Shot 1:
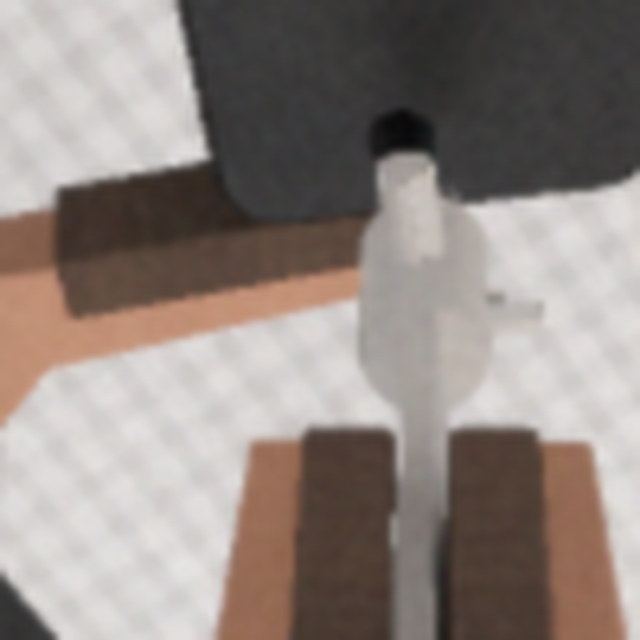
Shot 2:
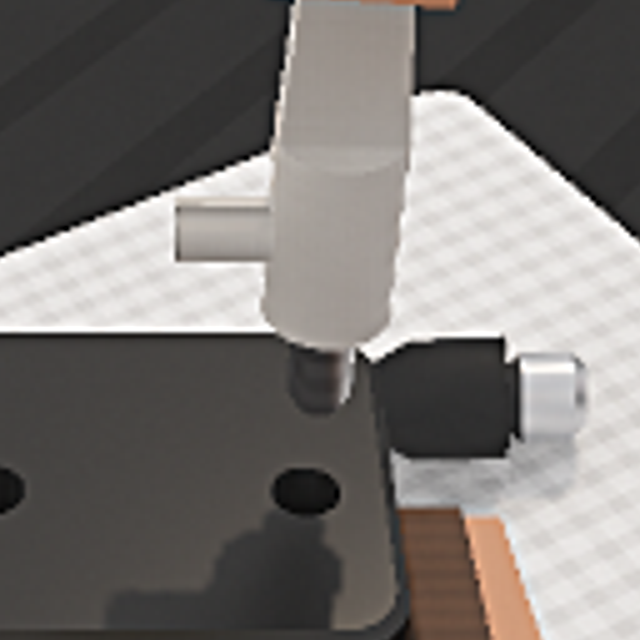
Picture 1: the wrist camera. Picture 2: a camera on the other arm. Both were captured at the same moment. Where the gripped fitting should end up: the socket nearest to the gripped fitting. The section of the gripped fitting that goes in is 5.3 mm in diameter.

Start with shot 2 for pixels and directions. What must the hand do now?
Shift the gripped fitting 2.1 mm toward the camera. Then guide it straight in.
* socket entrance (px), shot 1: (401,140)
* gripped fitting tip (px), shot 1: (426,190)
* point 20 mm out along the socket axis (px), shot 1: (400,262)
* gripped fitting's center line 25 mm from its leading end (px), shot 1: (424,357)
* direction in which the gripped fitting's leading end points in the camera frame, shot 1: [0.00, -0.60, 0.80]
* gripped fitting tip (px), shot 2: (317,401)
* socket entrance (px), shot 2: (305,491)
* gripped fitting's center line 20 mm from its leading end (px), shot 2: (336,200)
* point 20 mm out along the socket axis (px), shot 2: (323,303)
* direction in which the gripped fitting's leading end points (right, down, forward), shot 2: [-0.01, 0.69, 0.72]
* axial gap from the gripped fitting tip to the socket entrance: 8.2 mm
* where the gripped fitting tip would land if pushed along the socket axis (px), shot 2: (310,474)
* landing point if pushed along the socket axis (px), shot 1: (426,142)
